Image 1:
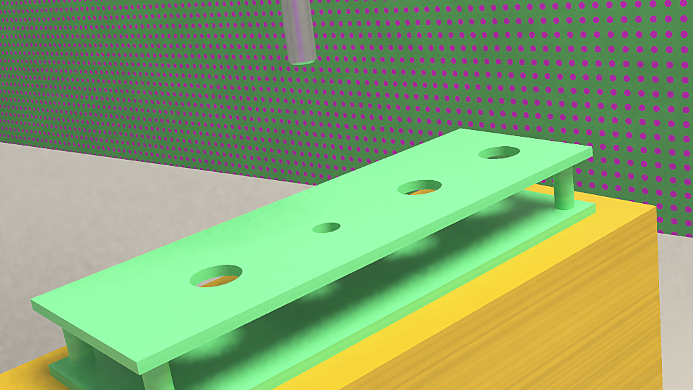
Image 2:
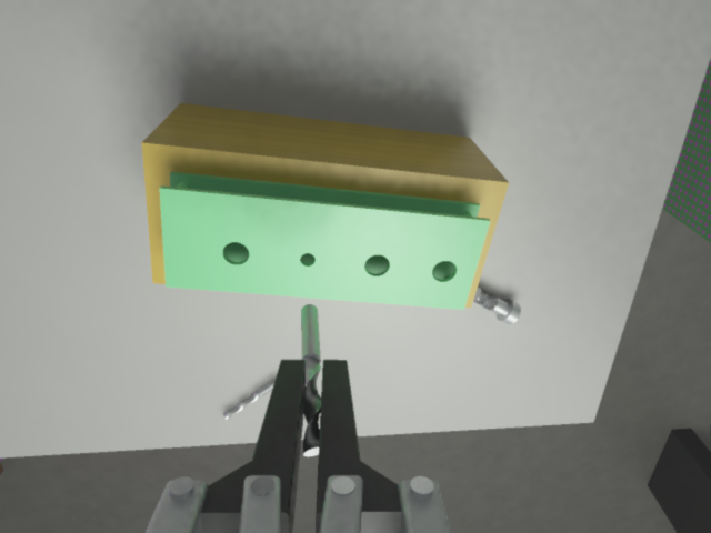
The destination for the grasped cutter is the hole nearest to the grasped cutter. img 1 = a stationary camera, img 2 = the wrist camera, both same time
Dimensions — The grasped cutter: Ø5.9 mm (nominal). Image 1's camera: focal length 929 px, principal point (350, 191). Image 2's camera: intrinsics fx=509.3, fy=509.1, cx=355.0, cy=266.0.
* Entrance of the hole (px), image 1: (326, 227)
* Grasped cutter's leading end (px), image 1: (302, 62)
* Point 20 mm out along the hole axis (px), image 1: (312, 141)
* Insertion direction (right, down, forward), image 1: [0.14, 0.94, 0.32]
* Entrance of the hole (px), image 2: (307, 259)
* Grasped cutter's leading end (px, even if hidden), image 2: (309, 310)
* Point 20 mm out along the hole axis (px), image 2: (306, 285)
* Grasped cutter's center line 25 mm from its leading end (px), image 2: (311, 356)
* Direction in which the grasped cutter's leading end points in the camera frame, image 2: [-0.10, -0.51, 0.85]
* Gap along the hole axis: 36.8 mm
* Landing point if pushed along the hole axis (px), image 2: (310, 258)
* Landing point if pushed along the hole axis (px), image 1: (328, 225)
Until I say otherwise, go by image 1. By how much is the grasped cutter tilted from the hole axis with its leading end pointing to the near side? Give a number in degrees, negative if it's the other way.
2
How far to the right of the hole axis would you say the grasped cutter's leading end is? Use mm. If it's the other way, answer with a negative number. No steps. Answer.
0.5
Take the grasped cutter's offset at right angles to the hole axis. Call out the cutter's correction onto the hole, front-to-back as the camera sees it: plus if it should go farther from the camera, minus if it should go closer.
-1.3 mm
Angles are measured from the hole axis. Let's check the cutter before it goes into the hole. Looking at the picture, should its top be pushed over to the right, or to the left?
Left
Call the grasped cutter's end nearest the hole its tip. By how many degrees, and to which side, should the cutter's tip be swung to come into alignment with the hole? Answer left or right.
2 degrees, right
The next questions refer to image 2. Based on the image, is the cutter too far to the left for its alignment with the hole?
No
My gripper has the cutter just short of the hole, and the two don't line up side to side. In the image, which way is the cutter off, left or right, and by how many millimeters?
Right, 1.2 mm
